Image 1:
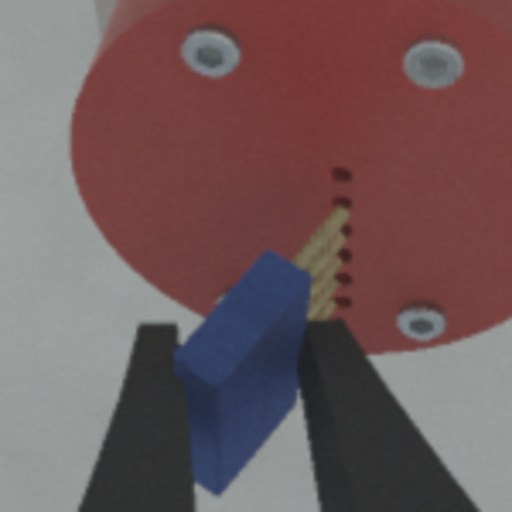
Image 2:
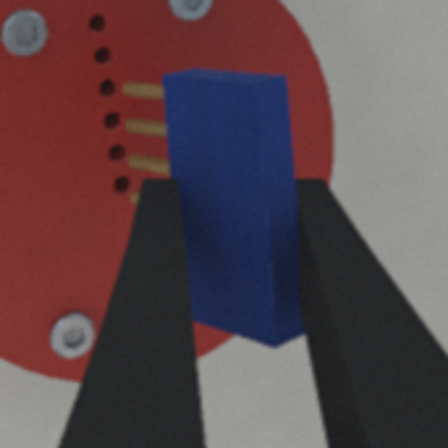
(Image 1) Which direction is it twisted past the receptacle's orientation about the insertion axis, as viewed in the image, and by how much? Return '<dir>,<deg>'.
clockwise,8
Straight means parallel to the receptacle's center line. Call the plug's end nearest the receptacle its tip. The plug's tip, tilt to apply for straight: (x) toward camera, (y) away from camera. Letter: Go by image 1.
y
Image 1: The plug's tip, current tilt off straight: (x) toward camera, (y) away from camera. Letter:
x
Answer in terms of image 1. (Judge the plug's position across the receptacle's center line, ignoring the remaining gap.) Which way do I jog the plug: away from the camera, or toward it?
away
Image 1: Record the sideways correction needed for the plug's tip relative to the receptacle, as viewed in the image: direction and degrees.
Left, 25°
